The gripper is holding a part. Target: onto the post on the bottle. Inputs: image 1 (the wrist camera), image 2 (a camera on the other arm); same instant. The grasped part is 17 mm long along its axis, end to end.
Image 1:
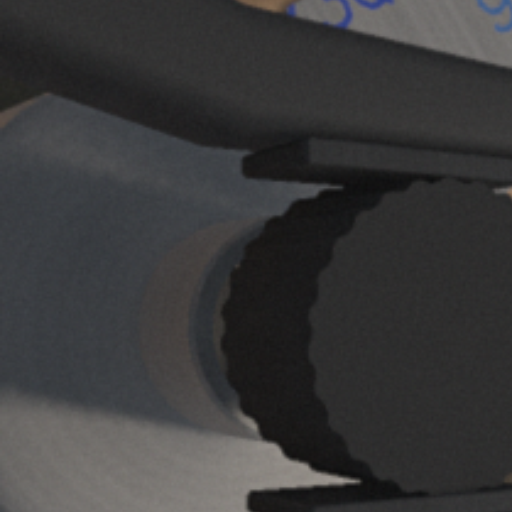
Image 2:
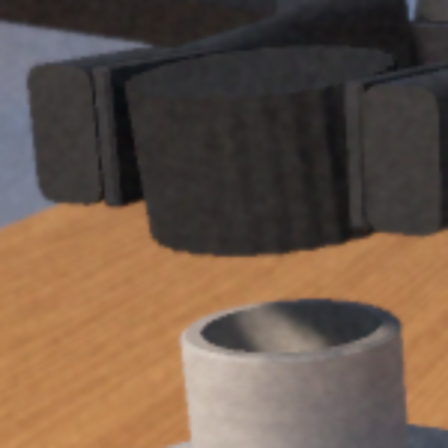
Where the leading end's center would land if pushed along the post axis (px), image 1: (311, 331)
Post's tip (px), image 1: (311, 330)
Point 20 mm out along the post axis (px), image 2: (277, 154)
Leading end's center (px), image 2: (282, 219)
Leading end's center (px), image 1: (365, 332)
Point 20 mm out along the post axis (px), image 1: (400, 332)
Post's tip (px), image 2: (291, 326)
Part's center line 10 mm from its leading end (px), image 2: (270, 131)
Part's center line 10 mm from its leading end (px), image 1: (419, 336)
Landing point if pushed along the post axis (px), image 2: (291, 326)
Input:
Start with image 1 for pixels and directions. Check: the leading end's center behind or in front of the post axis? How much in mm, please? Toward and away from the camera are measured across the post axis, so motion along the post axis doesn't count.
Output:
0.0 mm
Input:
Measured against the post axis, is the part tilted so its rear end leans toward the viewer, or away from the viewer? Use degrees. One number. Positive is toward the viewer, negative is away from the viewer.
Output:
-4
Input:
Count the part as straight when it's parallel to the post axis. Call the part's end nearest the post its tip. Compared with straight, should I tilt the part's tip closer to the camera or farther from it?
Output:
Farther from the camera.
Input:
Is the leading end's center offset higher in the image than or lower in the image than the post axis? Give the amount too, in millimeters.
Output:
0.1 mm lower
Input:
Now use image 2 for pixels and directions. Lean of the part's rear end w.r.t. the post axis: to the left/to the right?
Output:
Left
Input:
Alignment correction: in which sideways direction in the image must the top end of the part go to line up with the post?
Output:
Right
